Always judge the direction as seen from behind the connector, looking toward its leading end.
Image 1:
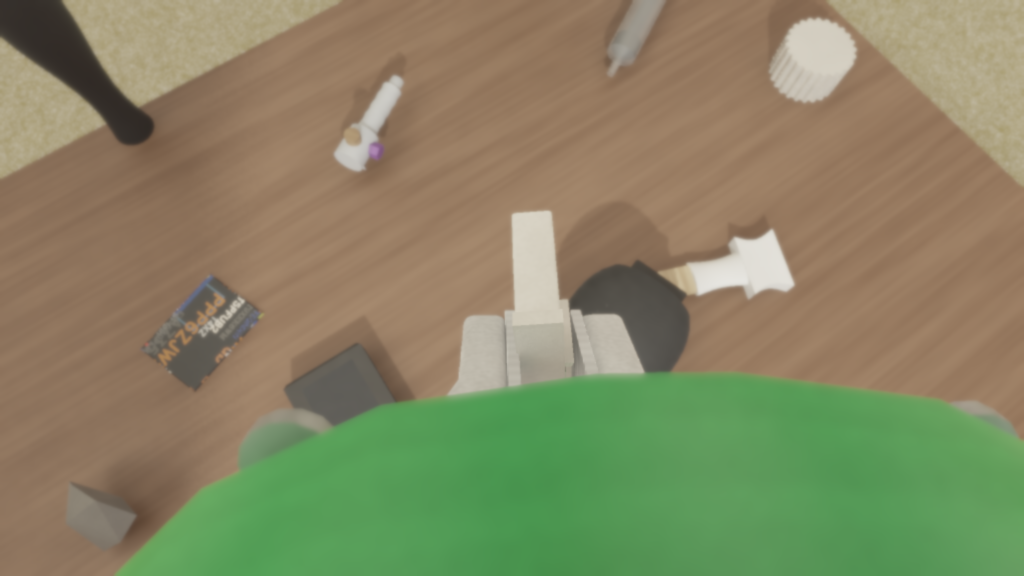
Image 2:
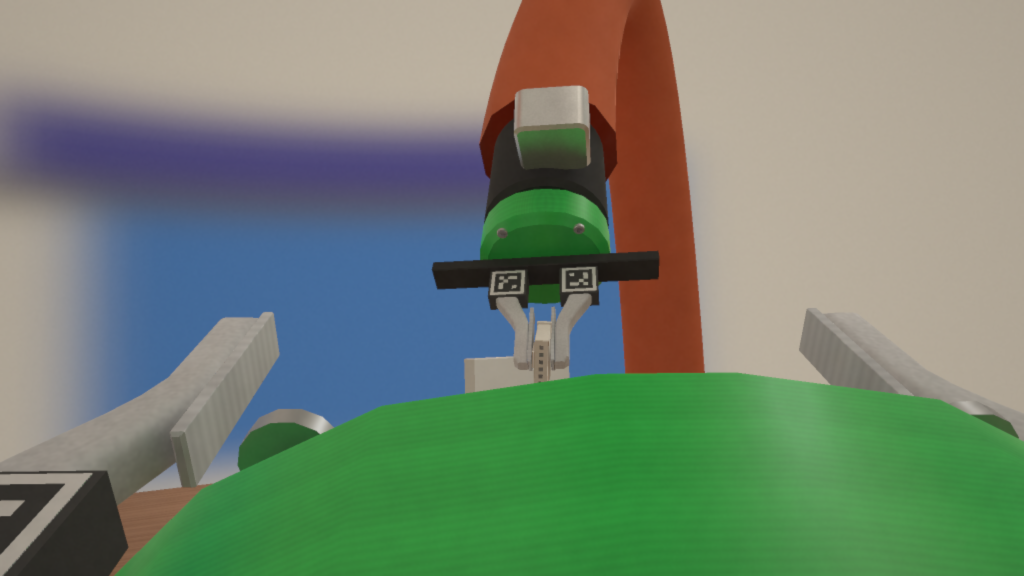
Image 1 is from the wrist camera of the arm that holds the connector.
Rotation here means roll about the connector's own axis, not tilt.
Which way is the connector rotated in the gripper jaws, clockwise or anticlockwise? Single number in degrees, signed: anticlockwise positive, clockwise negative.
5.4
